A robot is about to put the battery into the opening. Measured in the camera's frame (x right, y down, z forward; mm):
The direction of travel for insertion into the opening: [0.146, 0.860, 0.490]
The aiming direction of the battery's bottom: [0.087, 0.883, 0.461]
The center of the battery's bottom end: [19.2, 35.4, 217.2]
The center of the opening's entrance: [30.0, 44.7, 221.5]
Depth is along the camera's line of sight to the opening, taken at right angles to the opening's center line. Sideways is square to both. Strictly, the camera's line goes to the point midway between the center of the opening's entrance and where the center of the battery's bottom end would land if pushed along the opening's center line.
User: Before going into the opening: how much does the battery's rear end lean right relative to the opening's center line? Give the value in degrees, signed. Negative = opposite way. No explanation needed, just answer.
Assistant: 3
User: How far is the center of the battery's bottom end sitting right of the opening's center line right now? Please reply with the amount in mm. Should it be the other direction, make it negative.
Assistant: -9
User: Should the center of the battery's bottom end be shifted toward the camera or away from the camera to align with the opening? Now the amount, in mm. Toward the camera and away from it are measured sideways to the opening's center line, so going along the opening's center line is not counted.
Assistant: 1 mm toward
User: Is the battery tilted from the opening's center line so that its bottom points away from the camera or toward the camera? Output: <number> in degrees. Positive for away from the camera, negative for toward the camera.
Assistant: -2
